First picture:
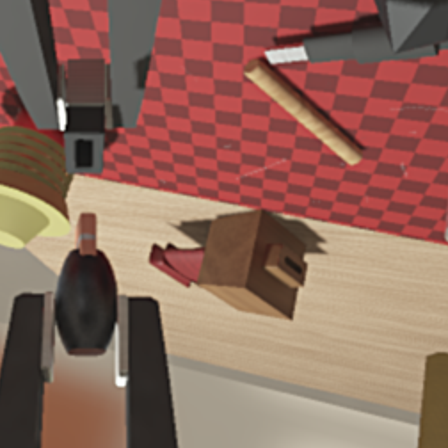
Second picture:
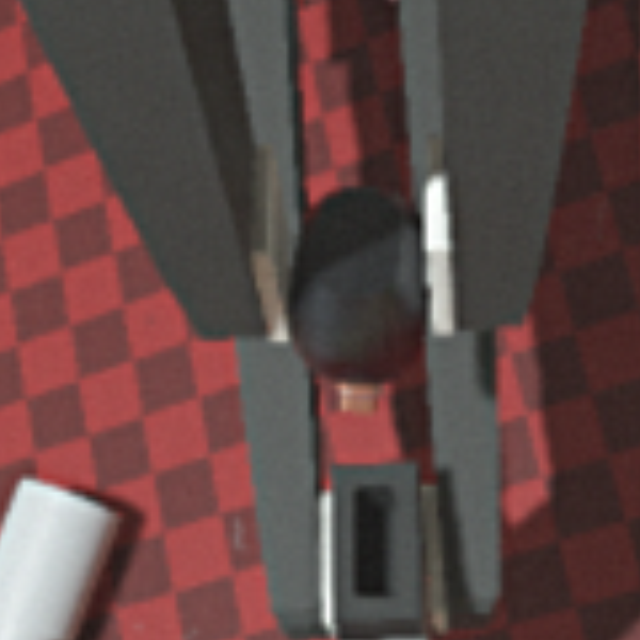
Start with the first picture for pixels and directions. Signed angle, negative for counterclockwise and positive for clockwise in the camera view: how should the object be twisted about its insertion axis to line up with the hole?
-7.3°
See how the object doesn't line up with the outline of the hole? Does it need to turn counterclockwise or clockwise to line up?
counterclockwise
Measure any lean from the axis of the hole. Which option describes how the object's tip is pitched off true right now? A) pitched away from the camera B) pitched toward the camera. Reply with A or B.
B
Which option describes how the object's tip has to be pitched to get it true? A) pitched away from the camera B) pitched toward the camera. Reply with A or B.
A
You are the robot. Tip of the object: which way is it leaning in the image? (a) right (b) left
b
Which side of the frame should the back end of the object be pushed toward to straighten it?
Left
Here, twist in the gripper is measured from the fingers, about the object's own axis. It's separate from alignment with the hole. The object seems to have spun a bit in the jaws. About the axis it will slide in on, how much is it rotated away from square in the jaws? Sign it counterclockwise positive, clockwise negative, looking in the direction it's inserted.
-7.4°
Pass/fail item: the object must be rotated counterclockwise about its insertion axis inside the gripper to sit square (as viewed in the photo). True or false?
True
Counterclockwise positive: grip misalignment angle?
-7.4°
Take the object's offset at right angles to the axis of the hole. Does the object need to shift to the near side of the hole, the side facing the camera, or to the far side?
far
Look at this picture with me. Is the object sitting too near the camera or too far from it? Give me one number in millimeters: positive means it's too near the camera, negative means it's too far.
+11.7 mm
